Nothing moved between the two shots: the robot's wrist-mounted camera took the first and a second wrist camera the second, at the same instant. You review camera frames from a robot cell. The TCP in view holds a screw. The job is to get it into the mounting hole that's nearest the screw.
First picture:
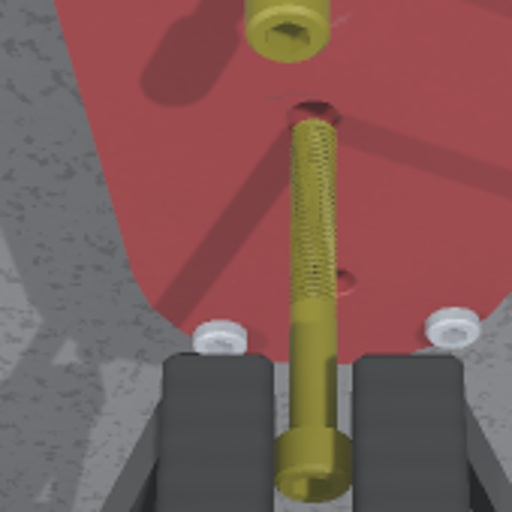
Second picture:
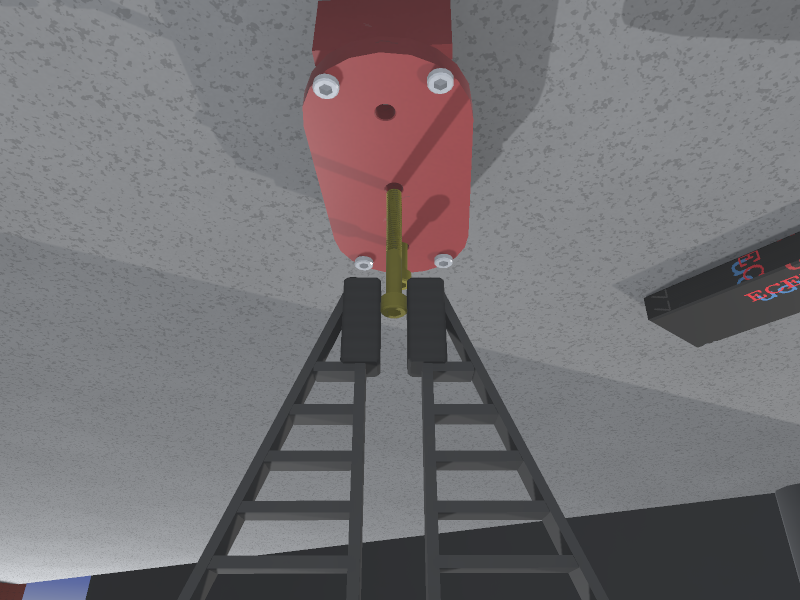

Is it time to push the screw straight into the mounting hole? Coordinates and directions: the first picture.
Yes. It's lined up and straight, so slide it straight in.
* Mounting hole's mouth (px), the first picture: x=313, y=119
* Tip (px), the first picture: x=313, y=132
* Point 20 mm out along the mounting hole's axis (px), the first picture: x=318, y=377
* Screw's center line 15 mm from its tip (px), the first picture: x=313, y=322
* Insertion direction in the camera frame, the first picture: [-0.02, -0.87, 0.49]
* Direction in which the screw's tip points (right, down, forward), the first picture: [0.00, -0.87, 0.50]
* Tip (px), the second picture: x=394, y=193
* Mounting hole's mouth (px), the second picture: x=394, y=189
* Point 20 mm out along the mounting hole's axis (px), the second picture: x=392, y=275
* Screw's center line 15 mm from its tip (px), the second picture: x=394, y=257
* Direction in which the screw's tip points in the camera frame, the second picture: [0.00, -0.87, 0.50]
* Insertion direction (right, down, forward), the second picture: [0.01, -0.86, 0.50]
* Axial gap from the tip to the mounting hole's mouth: 1.1 mm
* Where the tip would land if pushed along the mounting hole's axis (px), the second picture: x=394, y=189
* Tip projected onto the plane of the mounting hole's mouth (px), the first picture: x=313, y=119
